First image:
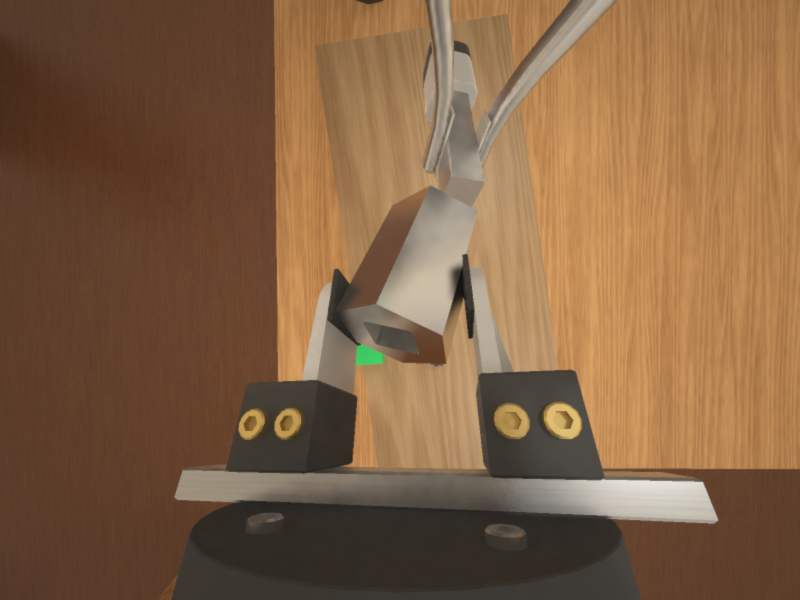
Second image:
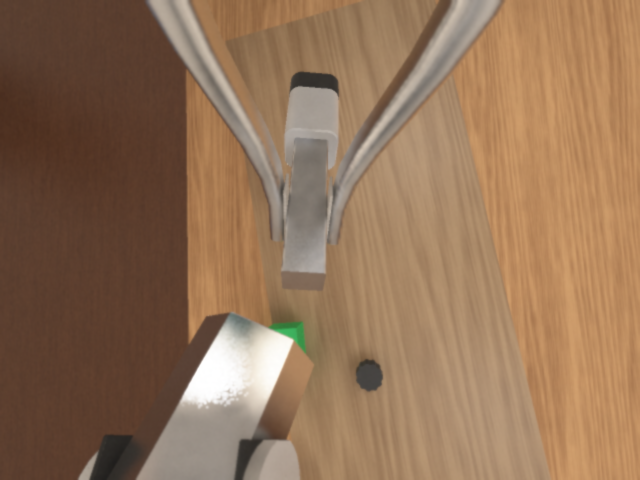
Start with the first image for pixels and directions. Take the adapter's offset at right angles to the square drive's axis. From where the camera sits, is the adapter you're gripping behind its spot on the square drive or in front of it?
In front
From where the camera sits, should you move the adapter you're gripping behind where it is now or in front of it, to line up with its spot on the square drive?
Behind
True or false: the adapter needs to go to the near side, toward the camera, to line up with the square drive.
False
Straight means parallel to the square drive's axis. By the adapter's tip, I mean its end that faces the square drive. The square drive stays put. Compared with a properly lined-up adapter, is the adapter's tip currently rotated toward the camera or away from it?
The tip is rotated 9.3° away from the camera.
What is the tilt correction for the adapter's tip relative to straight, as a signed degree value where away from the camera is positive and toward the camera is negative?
-9.3°
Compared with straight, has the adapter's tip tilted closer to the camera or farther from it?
Farther from the camera.
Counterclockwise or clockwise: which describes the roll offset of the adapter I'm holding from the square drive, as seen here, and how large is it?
Counterclockwise, 22.6°.
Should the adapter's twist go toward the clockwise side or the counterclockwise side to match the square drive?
clockwise
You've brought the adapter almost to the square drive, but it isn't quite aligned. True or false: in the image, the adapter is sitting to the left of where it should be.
True
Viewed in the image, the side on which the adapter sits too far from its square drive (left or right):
Left
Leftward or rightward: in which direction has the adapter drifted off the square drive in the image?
Leftward
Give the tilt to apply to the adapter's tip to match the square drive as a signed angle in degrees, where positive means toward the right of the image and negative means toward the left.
-16.9°
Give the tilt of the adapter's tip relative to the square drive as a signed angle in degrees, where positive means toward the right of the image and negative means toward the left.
+16.9°
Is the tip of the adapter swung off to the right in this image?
Yes.
